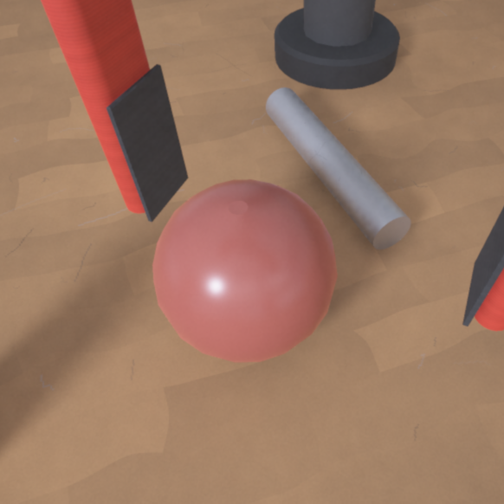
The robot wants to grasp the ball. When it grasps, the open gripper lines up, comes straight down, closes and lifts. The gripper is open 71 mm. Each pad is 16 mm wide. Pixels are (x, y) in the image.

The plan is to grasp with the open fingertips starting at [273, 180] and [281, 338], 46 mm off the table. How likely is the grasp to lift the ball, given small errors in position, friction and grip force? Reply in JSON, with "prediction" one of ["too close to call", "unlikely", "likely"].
{"prediction": "too close to call"}
